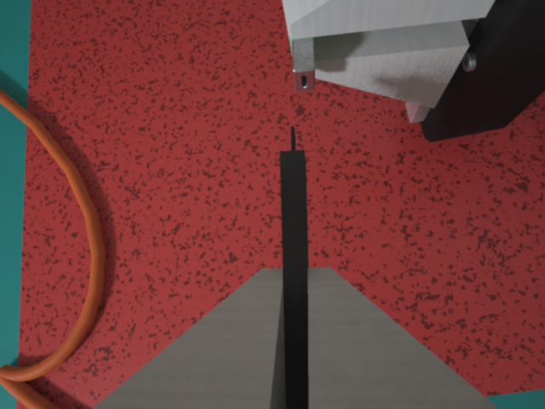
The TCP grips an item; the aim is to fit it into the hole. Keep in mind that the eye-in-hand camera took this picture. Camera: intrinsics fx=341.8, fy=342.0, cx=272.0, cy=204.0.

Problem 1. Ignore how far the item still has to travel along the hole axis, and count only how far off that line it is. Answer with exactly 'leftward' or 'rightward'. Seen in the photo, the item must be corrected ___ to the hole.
rightward
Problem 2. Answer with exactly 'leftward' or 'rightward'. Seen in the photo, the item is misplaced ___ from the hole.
leftward
